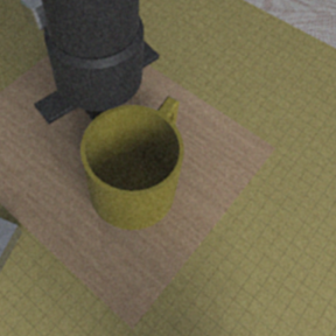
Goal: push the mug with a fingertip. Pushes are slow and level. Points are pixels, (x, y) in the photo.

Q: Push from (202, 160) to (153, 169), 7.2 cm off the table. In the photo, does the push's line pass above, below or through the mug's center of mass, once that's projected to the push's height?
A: Below it

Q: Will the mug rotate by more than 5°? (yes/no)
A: yes
